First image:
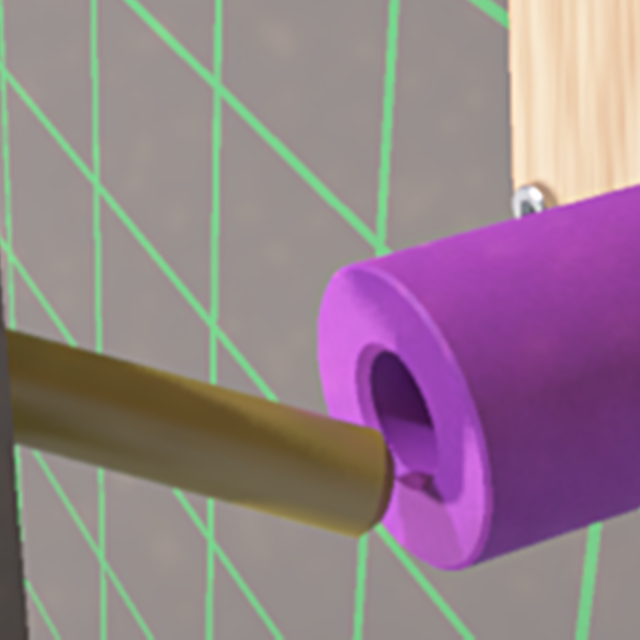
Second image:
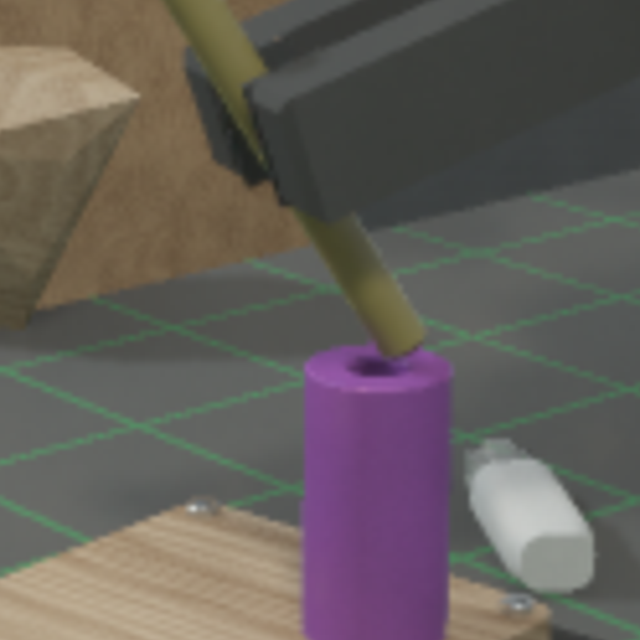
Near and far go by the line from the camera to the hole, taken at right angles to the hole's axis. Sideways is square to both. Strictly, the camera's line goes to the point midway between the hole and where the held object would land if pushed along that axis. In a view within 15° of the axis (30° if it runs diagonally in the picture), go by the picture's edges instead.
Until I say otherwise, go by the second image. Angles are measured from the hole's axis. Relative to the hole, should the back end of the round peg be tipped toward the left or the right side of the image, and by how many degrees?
Toward the right side, 30.6 degrees

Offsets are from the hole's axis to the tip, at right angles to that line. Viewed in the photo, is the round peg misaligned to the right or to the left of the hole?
Right

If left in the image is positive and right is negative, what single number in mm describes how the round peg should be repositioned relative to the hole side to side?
+4.7 mm

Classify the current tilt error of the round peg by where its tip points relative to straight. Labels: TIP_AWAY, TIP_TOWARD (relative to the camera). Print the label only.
TIP_AWAY

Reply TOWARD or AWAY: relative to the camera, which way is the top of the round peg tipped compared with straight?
TOWARD

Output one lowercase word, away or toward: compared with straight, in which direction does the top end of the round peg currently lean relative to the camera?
toward
